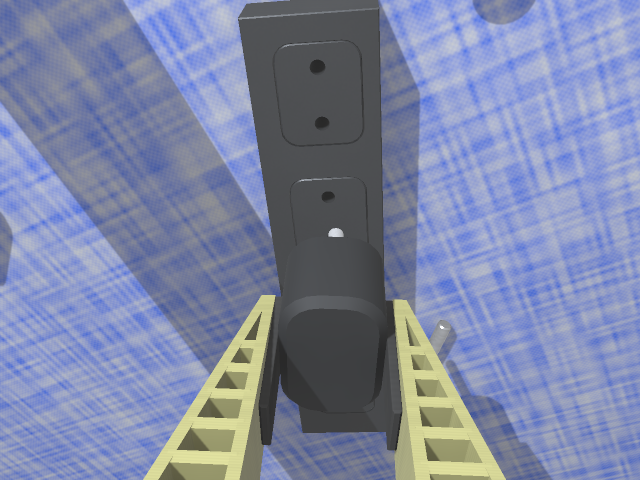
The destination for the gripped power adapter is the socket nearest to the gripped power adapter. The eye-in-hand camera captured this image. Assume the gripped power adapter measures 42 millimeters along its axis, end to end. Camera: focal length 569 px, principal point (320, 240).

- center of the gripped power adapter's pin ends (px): (335, 258)
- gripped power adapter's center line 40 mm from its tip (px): (331, 356)
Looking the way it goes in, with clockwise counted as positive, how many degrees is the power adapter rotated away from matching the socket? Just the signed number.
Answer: +5
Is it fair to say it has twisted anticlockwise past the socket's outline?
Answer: No
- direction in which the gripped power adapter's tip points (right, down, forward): [0.04, -0.58, 0.81]
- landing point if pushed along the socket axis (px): (337, 193)
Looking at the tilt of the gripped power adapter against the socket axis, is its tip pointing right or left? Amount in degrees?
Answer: 0°
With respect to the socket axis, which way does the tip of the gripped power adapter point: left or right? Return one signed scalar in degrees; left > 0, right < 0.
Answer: 0
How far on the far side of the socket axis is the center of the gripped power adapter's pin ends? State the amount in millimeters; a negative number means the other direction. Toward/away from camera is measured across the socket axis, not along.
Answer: -11
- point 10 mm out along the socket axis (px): (329, 234)
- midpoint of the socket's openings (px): (330, 219)
